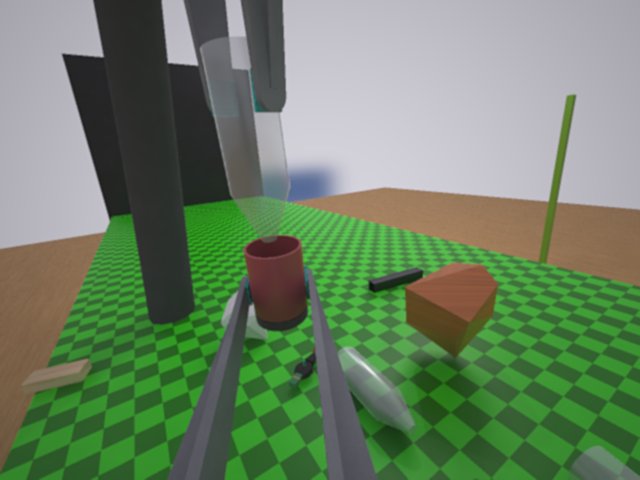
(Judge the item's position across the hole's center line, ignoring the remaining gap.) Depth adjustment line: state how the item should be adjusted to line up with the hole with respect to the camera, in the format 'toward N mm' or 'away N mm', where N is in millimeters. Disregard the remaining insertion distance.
away 8 mm
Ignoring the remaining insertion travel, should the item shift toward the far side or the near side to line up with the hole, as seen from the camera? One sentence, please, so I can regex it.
It should shift toward the far side.
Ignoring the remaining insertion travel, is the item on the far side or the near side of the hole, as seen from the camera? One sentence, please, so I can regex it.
It is on the near side.
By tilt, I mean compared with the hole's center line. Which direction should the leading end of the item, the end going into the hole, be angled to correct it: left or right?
left
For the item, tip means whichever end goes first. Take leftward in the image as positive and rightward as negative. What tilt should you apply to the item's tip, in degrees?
2°
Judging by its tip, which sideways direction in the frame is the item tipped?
Right
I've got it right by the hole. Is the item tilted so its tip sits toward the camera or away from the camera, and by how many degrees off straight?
Tip toward the camera, 5°
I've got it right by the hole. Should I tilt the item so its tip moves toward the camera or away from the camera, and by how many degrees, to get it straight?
Tip away from the camera, 5°
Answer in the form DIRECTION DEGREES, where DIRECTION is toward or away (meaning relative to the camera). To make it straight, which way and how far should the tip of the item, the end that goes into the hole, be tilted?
away 5
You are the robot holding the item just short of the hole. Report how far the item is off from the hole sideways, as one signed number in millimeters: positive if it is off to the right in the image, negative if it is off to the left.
-1 mm
